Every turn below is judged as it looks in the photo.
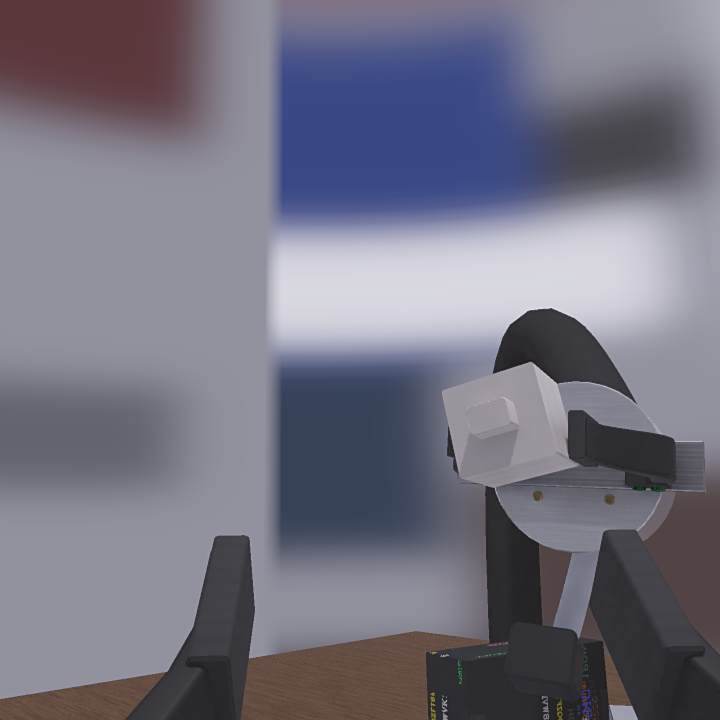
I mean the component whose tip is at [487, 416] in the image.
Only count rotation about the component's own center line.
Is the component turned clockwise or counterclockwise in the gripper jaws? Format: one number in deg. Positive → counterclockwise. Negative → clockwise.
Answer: 15.9
